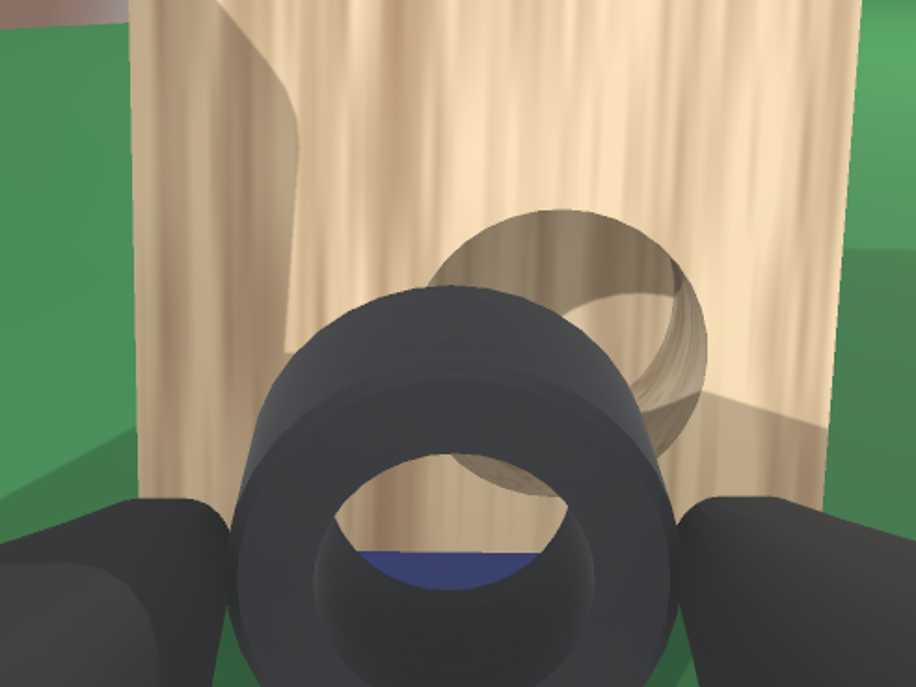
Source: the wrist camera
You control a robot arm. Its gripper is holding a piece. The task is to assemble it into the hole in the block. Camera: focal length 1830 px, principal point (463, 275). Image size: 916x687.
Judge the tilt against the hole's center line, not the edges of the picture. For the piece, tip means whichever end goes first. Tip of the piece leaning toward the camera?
Yes
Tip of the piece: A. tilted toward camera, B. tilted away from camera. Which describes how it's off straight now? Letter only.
A
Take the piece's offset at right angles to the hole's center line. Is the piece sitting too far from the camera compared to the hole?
No
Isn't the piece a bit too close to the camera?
Yes
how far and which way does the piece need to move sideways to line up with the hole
9.1 mm right
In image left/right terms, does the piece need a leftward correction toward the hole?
No
